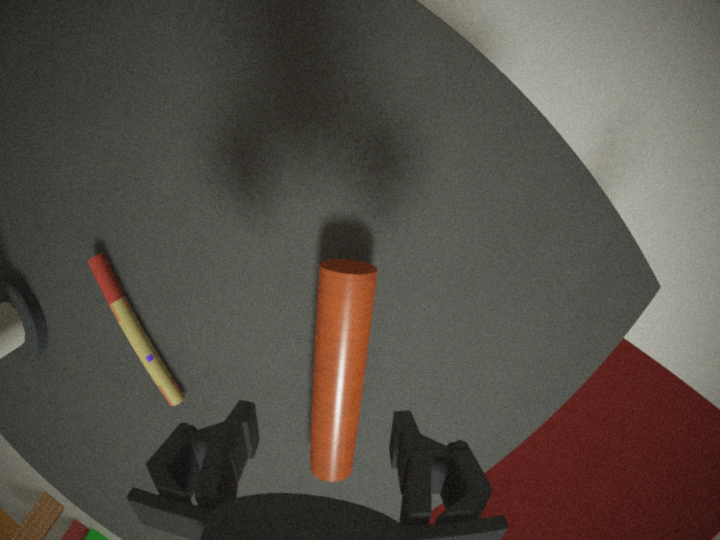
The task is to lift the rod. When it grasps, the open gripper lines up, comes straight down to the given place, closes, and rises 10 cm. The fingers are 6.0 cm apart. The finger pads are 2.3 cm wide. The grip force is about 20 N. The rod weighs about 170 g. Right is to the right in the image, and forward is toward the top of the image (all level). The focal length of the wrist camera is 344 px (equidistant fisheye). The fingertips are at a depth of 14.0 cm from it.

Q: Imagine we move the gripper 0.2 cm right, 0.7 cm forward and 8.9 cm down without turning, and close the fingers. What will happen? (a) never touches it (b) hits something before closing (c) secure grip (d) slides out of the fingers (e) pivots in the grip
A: c

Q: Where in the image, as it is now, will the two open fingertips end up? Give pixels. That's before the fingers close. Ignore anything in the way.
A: [292, 328] and [382, 332]

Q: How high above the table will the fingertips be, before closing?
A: 1.9 cm

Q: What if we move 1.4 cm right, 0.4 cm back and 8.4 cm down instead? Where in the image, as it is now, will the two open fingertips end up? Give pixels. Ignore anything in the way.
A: [310, 346] and [401, 349]

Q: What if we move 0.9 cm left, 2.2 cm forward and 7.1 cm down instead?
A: [268, 316] and [367, 322]

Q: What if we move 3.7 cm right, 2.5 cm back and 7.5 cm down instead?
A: [344, 381] and [433, 382]

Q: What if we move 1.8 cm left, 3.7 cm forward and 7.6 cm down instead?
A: [254, 291] and [351, 296]
